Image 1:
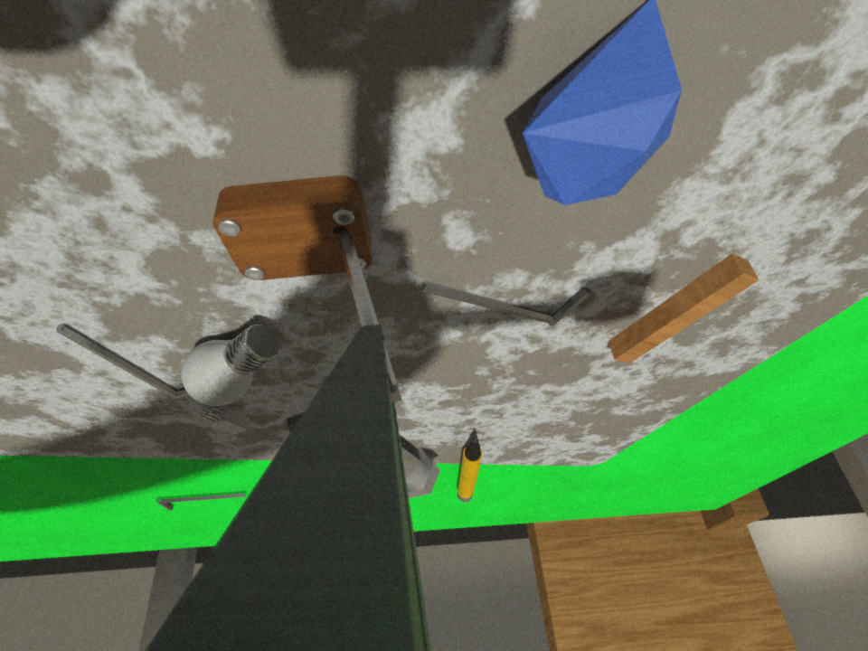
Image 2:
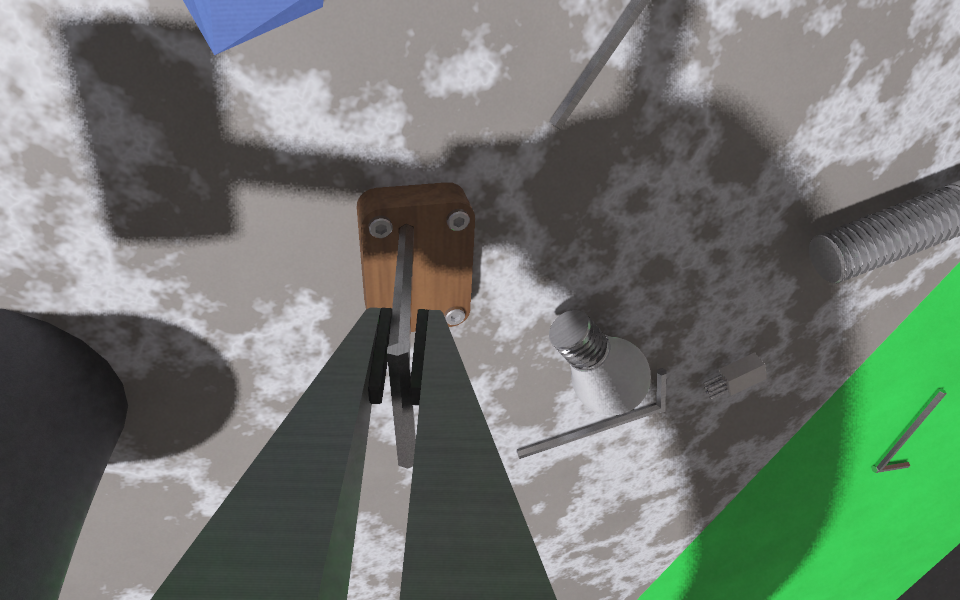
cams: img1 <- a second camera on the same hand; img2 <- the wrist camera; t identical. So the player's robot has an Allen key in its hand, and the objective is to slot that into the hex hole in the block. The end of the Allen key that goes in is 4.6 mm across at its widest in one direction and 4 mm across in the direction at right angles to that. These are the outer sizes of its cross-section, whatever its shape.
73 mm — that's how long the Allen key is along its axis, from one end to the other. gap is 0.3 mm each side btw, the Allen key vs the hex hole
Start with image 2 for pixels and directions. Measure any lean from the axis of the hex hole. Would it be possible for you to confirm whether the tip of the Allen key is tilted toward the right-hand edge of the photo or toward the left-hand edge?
It is tilted toward the right-hand edge.

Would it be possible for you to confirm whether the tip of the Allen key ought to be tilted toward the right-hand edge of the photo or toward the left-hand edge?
It ought to be tilted toward the left-hand edge.

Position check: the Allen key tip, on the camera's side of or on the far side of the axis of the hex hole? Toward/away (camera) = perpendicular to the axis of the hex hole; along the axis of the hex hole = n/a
Camera's side

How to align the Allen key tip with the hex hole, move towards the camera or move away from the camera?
Away

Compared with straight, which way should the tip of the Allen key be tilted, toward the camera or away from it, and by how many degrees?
Toward the camera, 15°
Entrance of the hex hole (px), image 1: (340, 231)
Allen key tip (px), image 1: (343, 234)
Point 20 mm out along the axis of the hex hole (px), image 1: (338, 276)
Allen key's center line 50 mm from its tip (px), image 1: (373, 336)
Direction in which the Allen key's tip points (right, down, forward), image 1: [-0.29, -0.68, 0.67]
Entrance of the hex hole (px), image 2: (406, 231)
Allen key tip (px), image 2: (407, 230)
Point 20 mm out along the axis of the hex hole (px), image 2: (418, 270)
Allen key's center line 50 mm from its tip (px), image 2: (401, 309)
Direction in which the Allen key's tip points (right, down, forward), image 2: [-0.08, -0.44, 0.89]
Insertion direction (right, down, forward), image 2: [-0.25, -0.62, 0.75]
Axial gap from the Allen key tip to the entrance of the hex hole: 2 mm
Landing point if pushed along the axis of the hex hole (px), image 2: (406, 227)
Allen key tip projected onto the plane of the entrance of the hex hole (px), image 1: (343, 230)

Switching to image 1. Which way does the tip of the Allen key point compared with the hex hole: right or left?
Left

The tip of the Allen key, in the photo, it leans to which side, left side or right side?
left

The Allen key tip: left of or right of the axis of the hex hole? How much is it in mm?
Right, 1 mm

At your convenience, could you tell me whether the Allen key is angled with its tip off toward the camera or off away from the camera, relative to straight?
Away

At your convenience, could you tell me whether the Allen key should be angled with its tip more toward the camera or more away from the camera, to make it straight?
Toward
